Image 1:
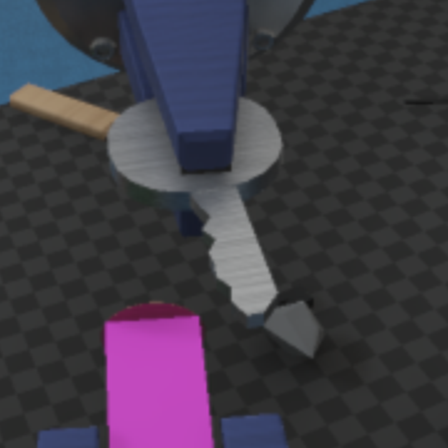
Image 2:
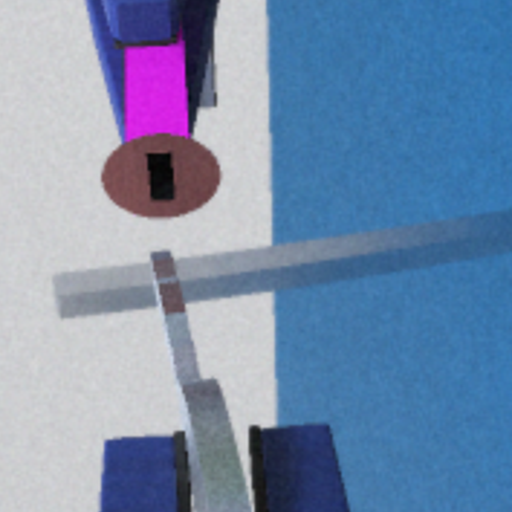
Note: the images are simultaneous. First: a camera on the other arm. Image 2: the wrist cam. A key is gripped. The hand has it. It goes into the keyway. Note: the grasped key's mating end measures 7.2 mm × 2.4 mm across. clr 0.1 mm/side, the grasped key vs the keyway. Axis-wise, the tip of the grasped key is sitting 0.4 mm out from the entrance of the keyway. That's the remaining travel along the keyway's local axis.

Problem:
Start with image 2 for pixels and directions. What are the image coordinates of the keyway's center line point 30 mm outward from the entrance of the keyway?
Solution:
(171, 400)
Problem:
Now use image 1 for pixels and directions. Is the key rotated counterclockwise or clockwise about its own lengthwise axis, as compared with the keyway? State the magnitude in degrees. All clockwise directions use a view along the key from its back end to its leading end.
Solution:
0 degrees
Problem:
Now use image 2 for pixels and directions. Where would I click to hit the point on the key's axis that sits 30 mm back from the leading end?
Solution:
(205, 451)
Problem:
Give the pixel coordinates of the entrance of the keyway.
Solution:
(161, 177)
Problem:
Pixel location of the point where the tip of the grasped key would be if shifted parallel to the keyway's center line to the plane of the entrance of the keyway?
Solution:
(160, 255)
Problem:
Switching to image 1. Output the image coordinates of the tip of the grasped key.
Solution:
(255, 320)
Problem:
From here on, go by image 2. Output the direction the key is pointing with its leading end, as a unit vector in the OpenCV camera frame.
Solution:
[-0.20, -0.47, 0.86]
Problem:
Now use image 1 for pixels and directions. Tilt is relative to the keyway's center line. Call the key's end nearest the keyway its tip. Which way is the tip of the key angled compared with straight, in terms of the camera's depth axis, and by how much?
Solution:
Toward the camera, 7°
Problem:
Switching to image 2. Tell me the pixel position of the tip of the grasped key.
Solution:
(160, 258)
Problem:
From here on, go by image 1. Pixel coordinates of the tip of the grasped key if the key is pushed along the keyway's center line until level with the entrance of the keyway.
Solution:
(255, 322)
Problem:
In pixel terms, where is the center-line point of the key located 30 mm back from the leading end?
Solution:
(206, 181)
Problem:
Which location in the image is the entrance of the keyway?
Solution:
(153, 336)
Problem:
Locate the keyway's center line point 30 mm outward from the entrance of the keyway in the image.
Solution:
(141, 172)
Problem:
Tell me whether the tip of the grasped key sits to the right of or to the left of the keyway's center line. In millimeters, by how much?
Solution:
right, 13 mm
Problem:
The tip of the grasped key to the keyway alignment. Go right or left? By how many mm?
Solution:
left, 13 mm
